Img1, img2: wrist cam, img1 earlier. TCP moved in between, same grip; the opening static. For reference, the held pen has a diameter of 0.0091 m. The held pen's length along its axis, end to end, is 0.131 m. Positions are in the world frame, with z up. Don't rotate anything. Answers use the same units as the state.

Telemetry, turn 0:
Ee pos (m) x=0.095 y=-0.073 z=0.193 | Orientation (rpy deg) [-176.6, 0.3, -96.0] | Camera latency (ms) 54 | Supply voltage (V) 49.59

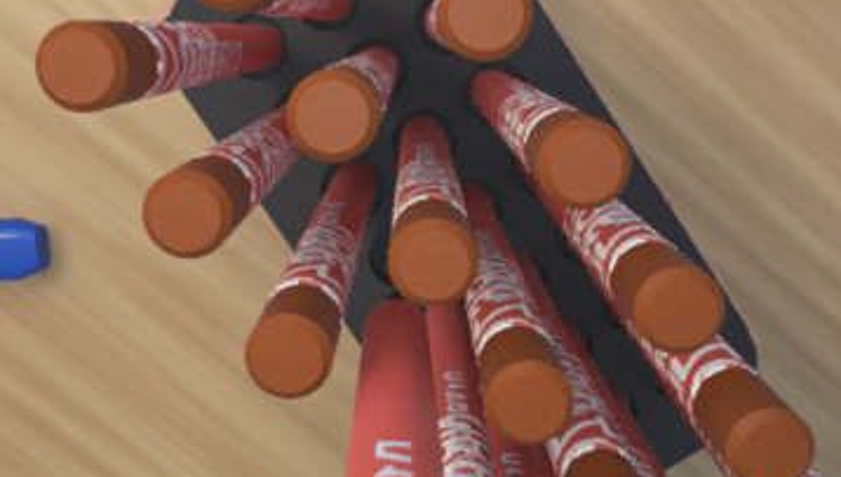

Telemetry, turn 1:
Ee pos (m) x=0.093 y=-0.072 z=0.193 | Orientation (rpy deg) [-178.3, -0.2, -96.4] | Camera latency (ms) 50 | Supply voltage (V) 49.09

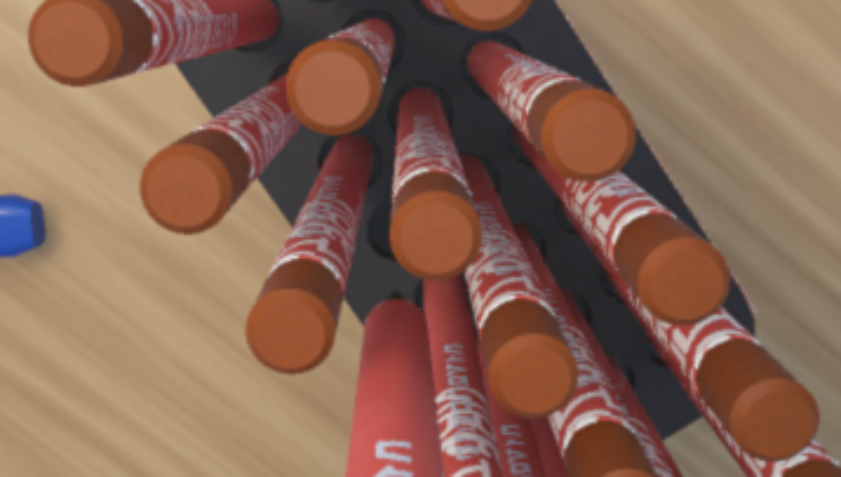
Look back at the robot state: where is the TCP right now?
x=0.093 y=-0.072 z=0.193
